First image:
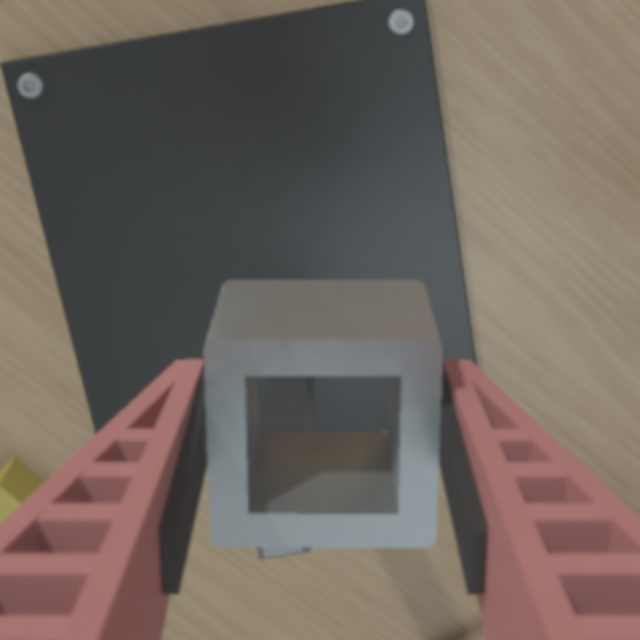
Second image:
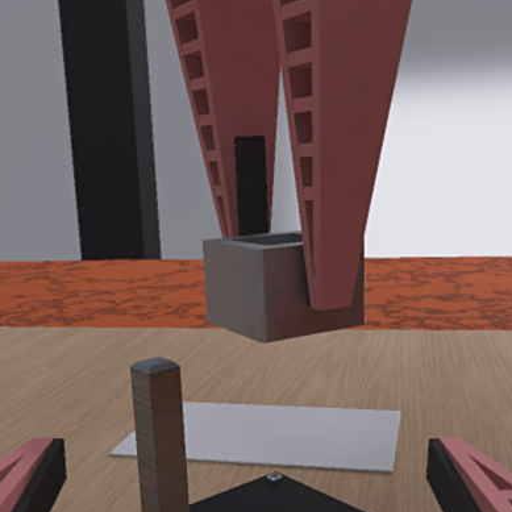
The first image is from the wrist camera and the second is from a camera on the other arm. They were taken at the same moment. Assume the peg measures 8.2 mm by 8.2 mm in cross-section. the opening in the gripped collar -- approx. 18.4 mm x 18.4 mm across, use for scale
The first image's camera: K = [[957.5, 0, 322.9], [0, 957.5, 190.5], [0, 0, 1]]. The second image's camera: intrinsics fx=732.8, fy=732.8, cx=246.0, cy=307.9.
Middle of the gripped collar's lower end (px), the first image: (323, 372)
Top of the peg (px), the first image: (279, 537)
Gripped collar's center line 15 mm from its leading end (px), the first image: (323, 425)
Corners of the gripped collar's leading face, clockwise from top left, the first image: (221, 279), (425, 279), (420, 461), (226, 461)
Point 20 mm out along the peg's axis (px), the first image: (273, 628)
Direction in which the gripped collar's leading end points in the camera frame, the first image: [0.00, -0.26, 0.97]
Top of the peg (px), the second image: (154, 361)
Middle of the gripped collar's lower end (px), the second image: (284, 323)
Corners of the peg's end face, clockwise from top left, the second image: (136, 361), (158, 356), (172, 361), (150, 366)
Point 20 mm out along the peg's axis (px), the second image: (148, 273)
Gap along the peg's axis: 5.5 mm
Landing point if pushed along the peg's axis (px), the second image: (284, 346)
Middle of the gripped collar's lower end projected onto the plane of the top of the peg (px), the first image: (323, 356)
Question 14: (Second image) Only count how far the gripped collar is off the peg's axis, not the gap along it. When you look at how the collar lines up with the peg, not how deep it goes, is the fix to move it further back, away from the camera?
No
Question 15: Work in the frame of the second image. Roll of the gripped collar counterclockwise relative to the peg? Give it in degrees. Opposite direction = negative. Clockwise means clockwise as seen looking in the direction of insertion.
-9.7
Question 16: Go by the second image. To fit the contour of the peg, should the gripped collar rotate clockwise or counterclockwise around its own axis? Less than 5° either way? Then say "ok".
Counterclockwise
